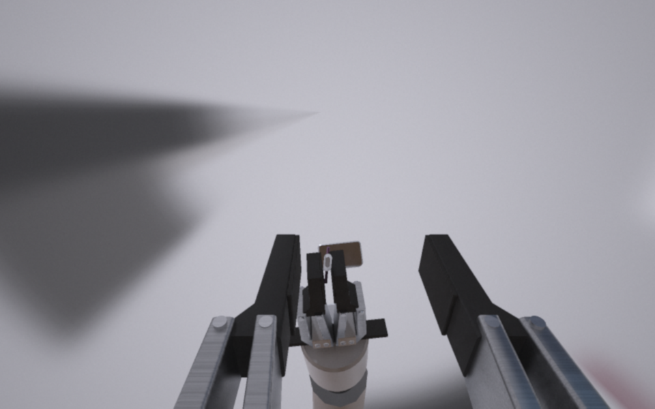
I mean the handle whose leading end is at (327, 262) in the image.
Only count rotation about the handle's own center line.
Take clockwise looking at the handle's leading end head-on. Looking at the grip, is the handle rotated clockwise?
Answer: yes

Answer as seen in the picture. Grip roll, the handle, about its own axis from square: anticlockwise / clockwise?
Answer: clockwise

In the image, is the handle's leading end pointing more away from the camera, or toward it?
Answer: toward
